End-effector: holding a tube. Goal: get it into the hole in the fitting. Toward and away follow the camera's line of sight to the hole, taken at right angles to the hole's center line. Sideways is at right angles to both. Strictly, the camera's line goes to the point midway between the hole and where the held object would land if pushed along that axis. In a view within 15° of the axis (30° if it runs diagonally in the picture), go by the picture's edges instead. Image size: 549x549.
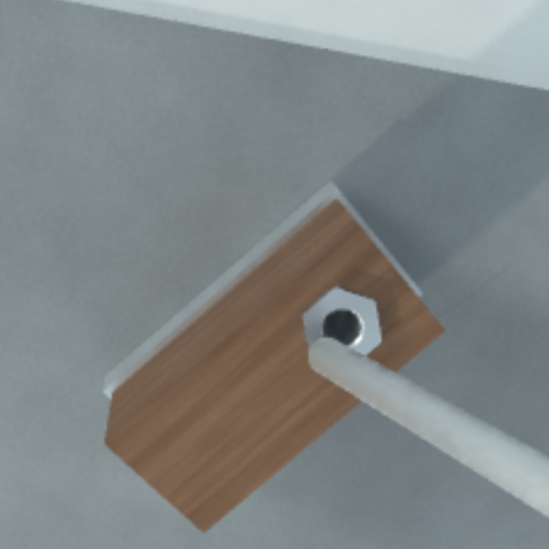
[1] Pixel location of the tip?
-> [325, 355]
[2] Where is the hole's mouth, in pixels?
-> [342, 328]
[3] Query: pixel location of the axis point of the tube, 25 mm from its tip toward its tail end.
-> [388, 392]
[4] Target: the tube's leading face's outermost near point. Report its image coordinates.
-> [318, 339]
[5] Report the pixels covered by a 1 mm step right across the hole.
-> 5.3
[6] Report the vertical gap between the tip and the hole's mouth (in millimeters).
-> 7
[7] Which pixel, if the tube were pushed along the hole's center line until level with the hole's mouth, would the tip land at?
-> [320, 344]
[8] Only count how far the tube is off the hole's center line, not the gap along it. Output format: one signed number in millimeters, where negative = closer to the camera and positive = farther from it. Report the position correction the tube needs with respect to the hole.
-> -1
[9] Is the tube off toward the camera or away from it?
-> away
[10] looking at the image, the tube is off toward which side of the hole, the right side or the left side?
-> the left side
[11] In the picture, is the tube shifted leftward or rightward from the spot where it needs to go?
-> It's shifted leftward.
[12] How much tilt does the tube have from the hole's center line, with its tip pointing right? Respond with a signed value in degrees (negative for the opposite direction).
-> -16
